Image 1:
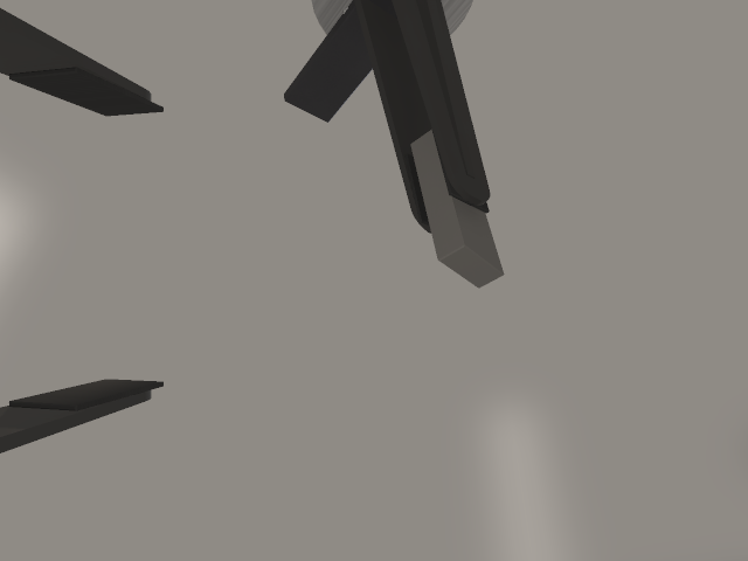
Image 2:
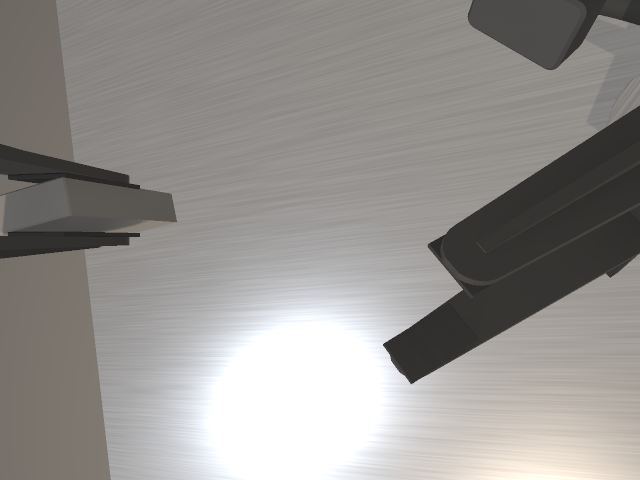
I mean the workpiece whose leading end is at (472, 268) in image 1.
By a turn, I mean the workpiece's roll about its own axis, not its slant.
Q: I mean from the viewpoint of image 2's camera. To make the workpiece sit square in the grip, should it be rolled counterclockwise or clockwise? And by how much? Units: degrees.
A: 13 degrees clockwise

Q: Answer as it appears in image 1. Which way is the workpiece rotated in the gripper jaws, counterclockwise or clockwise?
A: Clockwise

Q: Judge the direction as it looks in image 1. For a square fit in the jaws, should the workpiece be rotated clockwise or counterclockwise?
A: Counterclockwise

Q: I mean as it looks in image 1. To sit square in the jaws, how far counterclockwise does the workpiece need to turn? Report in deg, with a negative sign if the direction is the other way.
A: 13
